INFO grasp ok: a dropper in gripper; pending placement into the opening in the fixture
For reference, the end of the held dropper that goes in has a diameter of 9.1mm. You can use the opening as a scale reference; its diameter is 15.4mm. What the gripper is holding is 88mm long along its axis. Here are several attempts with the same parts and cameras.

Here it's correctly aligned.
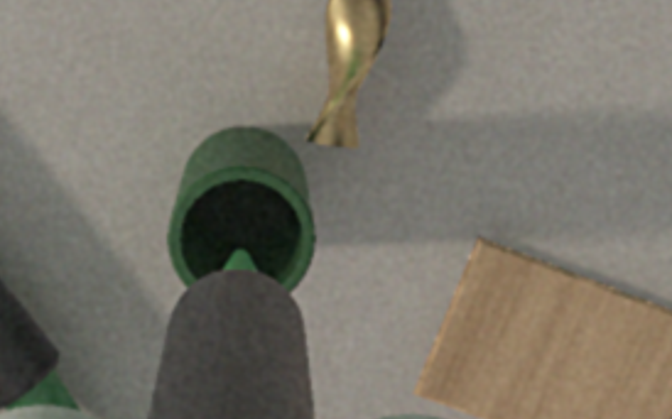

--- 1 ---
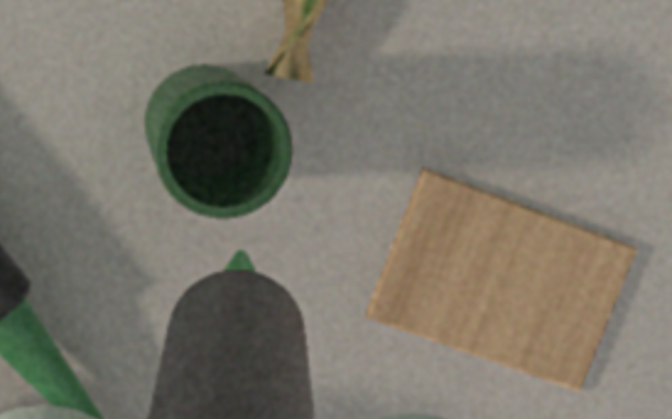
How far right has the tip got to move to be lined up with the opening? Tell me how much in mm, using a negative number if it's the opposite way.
0.4
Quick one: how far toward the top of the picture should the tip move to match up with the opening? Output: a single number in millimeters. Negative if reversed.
9.6
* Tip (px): (240, 257)
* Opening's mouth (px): (224, 151)
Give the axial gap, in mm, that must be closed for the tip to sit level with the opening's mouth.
Hard to tell from nearly end-on: about 20 to 42 mm. A look from the side would settle it.

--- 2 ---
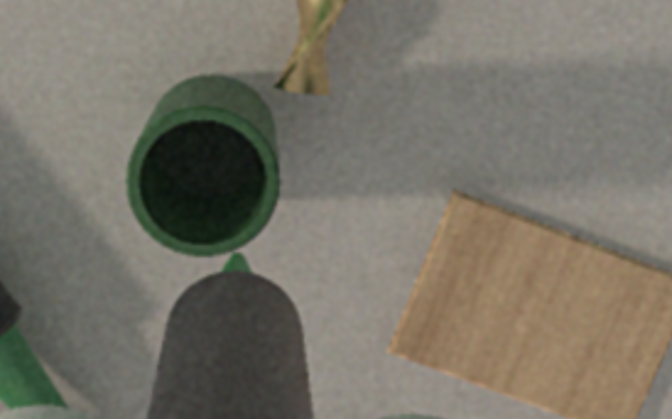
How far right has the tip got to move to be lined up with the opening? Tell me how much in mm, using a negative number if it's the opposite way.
-4.0
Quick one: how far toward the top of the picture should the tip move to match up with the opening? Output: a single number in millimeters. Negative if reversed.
8.4
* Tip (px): (237, 259)
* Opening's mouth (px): (203, 182)
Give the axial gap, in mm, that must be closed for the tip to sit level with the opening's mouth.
Hard to tell from nearly end-on: about 0 to 20 mm. A look from the side would settle it.

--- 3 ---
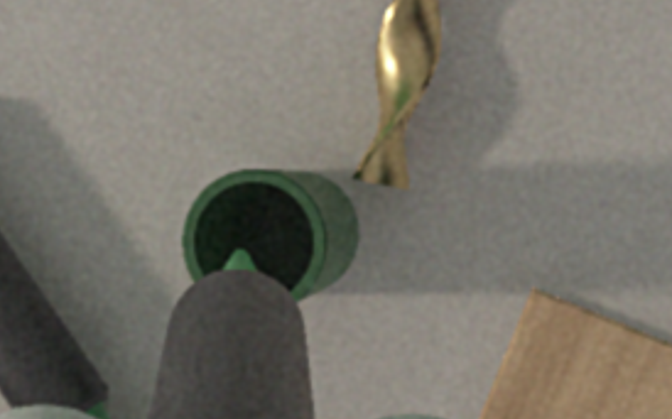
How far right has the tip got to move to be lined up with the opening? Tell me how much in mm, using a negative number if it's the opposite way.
-0.4
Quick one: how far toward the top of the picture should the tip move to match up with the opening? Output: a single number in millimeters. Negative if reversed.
1.3
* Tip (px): (240, 257)
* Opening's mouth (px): (253, 242)
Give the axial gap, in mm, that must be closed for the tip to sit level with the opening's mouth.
Hard to tell from nearly end-on: about 6 to 26 mm. A look from the side would settle it.

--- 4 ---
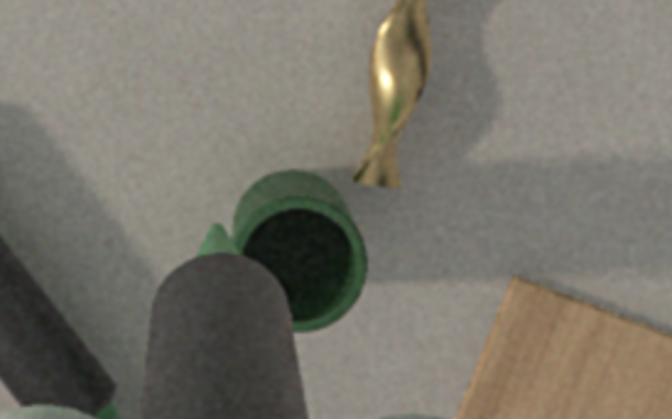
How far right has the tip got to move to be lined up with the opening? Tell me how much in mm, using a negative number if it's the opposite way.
10.1
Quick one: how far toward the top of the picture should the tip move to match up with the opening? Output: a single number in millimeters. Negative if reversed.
-7.8
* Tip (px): (216, 229)
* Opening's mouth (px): (298, 265)
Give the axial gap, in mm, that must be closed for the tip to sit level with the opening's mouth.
Hard to tell from nearly end-on: about 16 to 38 mm. A look from the side would settle it.
